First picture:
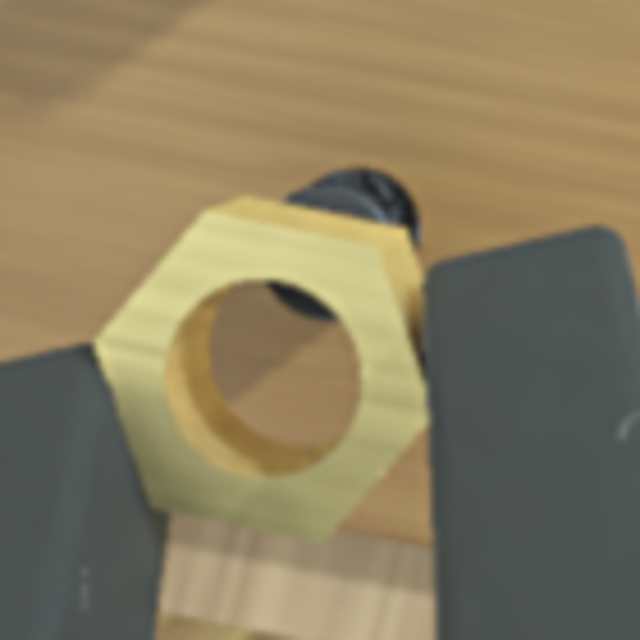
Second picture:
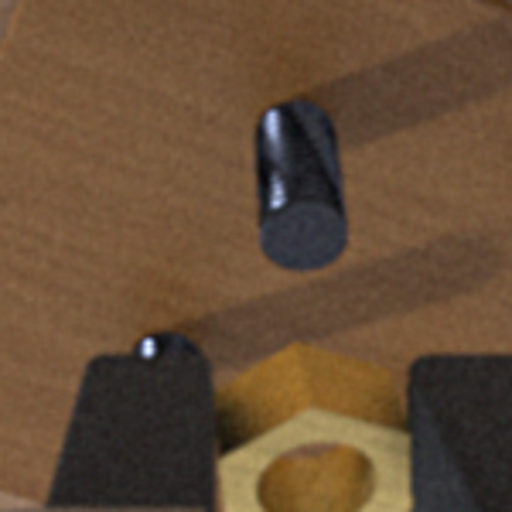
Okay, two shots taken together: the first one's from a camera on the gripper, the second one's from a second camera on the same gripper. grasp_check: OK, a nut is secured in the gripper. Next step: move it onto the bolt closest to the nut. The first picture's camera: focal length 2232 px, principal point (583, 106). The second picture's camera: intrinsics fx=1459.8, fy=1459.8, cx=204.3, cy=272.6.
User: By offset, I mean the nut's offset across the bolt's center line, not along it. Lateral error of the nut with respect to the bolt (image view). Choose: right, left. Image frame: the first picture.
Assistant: Right
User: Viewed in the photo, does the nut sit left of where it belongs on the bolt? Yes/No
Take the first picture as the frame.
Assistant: No
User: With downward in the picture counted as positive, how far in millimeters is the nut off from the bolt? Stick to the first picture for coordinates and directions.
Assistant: +2.7 mm
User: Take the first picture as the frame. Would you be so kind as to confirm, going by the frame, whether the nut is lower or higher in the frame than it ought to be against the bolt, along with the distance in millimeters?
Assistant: Lower, 2.7 mm
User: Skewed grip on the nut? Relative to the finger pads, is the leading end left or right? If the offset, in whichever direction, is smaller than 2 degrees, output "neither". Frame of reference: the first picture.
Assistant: Right
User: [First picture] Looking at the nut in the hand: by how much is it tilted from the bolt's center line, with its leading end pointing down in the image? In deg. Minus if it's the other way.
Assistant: -1
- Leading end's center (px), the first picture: (300, 351)
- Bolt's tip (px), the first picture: (326, 254)
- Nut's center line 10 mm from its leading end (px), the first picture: (263, 377)
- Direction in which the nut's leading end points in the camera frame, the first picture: [0.11, -0.05, 0.99]
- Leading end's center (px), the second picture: (302, 417)
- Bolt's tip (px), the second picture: (304, 238)
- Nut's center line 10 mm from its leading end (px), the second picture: (316, 484)
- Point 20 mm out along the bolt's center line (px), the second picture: (313, 338)
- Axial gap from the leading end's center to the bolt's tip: 37.1 mm
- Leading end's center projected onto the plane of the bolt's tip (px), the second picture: (287, 217)
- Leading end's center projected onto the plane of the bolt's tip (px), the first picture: (362, 286)
